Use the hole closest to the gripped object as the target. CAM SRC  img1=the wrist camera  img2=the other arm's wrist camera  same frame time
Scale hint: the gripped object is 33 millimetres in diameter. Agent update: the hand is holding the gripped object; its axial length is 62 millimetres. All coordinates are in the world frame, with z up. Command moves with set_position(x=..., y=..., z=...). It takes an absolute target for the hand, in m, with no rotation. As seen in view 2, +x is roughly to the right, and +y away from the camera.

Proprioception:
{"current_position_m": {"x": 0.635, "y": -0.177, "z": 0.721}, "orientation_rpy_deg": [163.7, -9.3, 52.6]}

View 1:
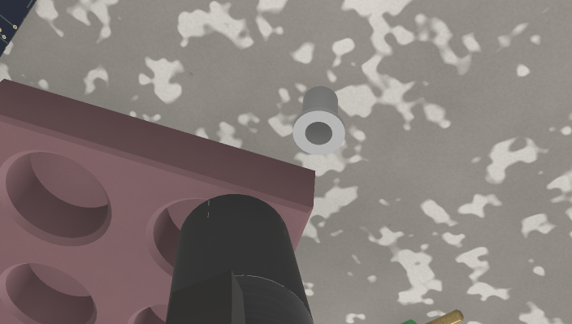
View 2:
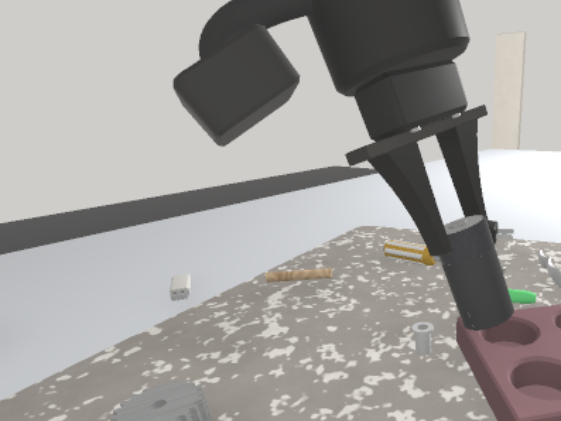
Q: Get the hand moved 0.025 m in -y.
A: set_position(x=0.635, y=-0.202, z=0.721)
